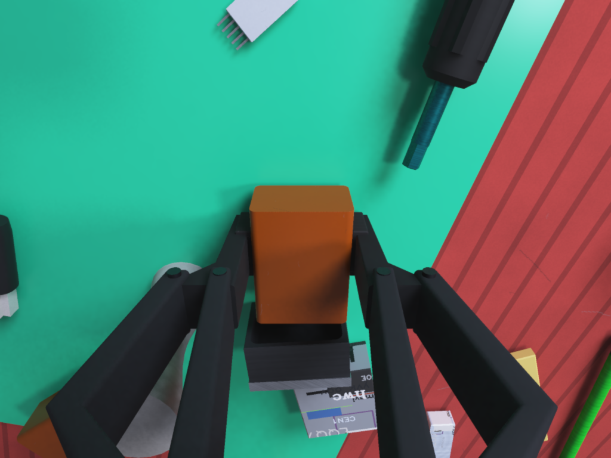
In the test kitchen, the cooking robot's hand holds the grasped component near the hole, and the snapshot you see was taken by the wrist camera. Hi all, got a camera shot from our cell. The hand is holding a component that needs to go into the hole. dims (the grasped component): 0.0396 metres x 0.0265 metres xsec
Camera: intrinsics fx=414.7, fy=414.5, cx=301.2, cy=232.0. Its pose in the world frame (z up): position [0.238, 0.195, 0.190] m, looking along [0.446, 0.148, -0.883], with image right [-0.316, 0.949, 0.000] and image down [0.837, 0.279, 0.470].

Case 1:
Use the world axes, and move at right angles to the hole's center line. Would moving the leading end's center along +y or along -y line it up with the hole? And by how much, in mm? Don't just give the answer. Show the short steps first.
Move right ≈ -3.1 mm, along [-0.38, 0.92, -0.07]
Move to the far side ≈ -0.3 mm, along [0.03, -0.06, -1.00]
y: -3.1 × 0.92 + -0.3 × -0.06 = -2.8 mm
=> 2.8 mm -y
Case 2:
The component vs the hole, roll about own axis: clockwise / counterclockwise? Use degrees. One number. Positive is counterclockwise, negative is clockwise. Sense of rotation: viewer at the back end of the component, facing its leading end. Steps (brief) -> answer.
Across its leading end, its midline runs from (258, 304) to (344, 304)
Matched to the hole, that would run from (258, 304) to (344, 304)
So it's rolled about 0°
=> 0
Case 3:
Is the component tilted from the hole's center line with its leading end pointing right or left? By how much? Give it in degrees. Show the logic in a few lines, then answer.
Leading end at (301, 304)
50 mm back along its center line: (301, 205)
If it were straight, that would be at (292, 205)
The difference has a component of 8.8 px right
At about 2.48 px/mm, that's 8.8 / 2.48 = 3.5 mm
Its back end leans asin(3.5 / 50) = 4° that way, so its leading end points left
=> 4° left
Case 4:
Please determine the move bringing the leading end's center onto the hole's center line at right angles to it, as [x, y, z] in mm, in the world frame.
[1.2, -2.8, 0.5]
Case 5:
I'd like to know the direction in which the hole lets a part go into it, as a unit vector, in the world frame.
[0.92, 0.38, 0.00]
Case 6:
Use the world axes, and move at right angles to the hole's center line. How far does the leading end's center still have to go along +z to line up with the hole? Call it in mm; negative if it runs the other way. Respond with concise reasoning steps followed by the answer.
Move right ≈ -3.1 mm, along [-0.38, 0.92, -0.07]
Move to the far side ≈ -0.3 mm, along [0.03, -0.06, -1.00]
z: -3.1 × -0.07 + -0.3 × -1.0 = 0.5 mm
=> +0.5
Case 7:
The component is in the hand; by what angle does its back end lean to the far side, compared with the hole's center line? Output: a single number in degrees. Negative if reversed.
0
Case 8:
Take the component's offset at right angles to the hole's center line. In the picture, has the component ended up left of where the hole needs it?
No
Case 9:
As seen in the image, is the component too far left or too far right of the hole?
Too far right
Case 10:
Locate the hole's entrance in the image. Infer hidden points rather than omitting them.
(296, 320)
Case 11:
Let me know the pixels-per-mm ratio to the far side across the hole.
1.4
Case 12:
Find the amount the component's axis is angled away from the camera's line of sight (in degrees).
52
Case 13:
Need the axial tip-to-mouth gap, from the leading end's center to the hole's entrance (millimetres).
9.0
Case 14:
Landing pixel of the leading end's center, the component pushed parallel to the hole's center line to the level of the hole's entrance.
(303, 319)
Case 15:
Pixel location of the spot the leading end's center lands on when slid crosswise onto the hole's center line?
(295, 305)
